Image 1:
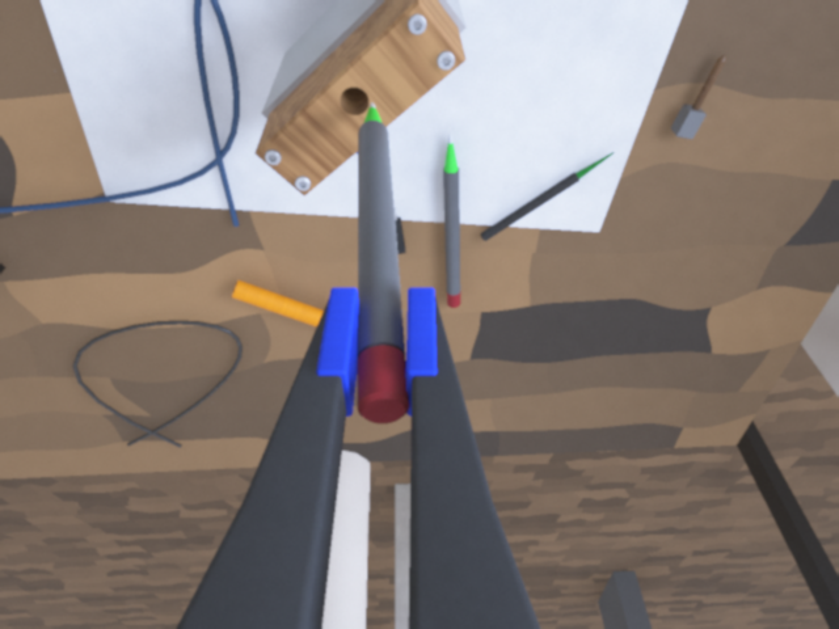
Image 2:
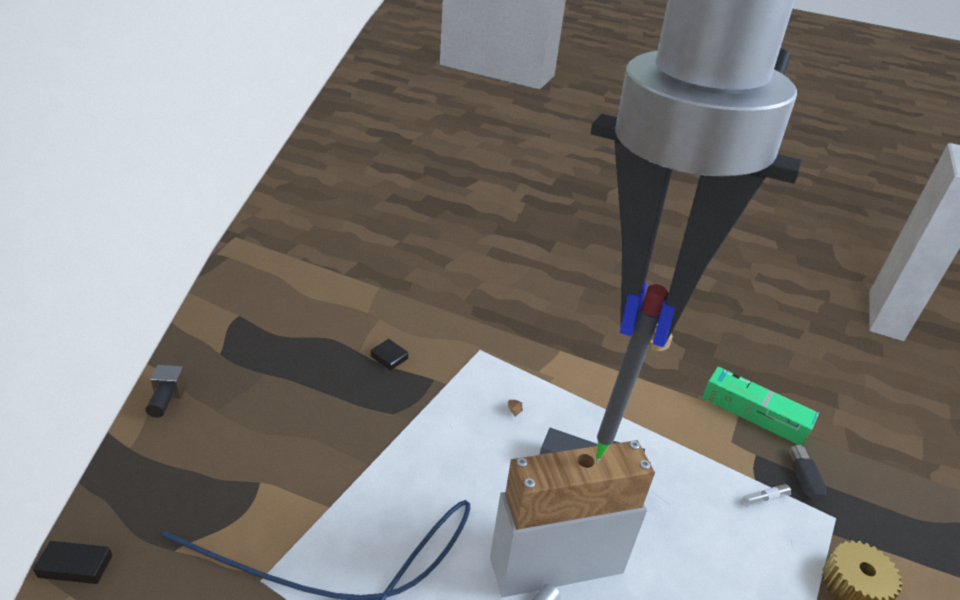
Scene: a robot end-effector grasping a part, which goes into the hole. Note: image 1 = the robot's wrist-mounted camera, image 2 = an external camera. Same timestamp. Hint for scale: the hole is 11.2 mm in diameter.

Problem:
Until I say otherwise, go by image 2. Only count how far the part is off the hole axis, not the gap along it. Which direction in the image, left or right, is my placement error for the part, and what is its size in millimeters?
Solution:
Right, 6.7 mm
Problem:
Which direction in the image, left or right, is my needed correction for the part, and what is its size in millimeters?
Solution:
Left, 6.7 mm
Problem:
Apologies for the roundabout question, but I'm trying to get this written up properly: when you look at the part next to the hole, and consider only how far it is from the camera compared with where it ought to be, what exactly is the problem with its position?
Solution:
It's too close to the camera
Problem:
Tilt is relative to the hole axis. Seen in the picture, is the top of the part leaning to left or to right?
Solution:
right
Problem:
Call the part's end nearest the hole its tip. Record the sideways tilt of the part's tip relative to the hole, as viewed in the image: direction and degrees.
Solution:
Left, 2°
